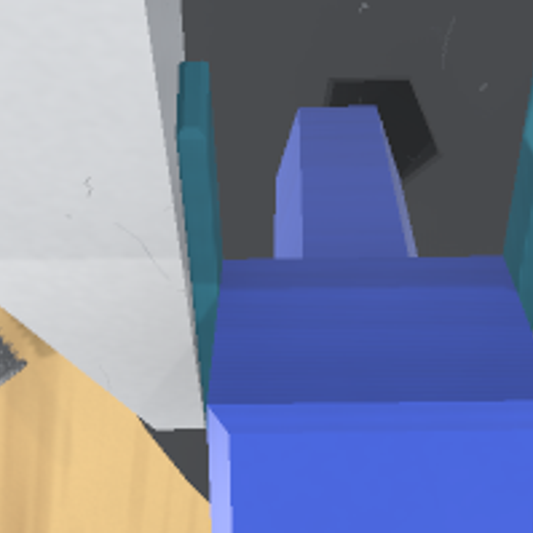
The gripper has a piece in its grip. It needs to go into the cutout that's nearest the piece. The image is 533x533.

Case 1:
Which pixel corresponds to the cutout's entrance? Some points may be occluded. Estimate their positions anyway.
(374, 134)

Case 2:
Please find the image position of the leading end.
(337, 156)

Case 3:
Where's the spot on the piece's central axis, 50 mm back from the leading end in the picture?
(363, 391)

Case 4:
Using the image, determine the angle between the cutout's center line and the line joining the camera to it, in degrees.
24 degrees

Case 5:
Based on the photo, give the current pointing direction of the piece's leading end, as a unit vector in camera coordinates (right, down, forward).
[-0.01, -0.38, 0.93]

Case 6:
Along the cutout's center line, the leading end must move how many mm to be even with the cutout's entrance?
10 mm

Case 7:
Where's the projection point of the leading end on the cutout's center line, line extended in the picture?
(341, 168)

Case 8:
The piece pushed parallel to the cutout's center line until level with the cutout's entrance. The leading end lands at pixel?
(371, 123)

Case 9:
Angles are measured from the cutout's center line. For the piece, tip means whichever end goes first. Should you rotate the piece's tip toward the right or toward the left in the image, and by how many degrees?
Toward the right, 20°

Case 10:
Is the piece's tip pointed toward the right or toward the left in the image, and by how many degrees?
Toward the left, 20°

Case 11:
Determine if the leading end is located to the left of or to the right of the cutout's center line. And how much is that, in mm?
0 mm

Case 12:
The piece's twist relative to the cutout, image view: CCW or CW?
CW

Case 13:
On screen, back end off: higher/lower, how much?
Higher, 3°

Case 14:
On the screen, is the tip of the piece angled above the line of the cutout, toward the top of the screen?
No

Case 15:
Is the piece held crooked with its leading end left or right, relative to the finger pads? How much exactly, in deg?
0 degrees

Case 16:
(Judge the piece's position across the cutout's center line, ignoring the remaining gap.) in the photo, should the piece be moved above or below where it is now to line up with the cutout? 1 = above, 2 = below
2

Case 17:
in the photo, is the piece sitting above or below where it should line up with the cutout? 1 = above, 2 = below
1
